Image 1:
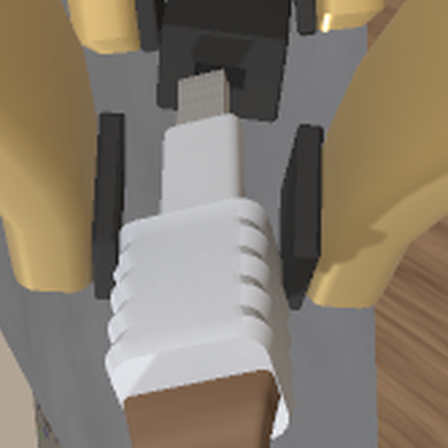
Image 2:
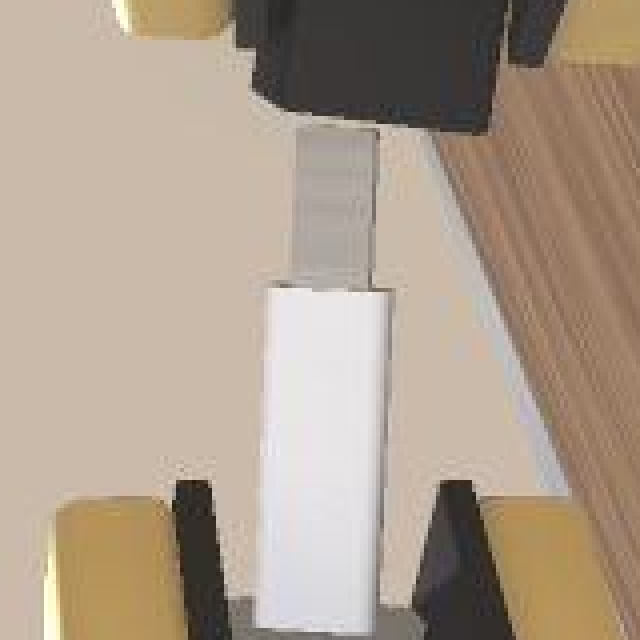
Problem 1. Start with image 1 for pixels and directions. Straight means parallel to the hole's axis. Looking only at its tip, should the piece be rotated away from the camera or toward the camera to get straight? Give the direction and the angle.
Toward the camera, 5°

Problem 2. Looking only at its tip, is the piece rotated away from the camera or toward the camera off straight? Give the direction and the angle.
Away from the camera, 5°

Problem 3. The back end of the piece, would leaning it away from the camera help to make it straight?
Yes

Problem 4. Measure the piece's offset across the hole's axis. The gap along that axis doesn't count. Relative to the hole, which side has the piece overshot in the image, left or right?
Left

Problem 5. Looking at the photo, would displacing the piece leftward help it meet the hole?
No

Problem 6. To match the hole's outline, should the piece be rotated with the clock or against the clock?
with

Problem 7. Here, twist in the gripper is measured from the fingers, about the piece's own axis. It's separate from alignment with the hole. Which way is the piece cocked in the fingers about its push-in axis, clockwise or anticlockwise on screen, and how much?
anticlockwise, 19°

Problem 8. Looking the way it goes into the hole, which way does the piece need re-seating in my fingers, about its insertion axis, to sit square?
Clockwise

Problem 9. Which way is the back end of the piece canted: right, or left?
It's canted right.

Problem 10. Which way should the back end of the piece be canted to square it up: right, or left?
It should be canted left.

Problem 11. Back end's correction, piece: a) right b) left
b
